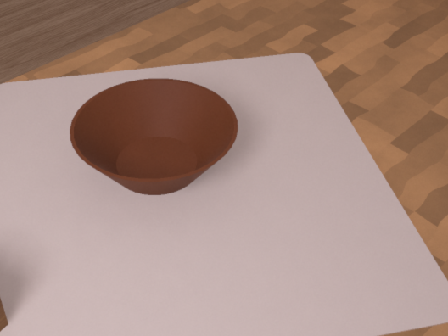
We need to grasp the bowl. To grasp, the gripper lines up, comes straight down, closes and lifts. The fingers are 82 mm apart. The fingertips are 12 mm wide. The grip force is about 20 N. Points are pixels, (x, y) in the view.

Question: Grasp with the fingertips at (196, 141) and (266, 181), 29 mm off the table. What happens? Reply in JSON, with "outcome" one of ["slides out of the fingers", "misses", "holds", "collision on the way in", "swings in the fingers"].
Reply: {"outcome": "swings in the fingers"}
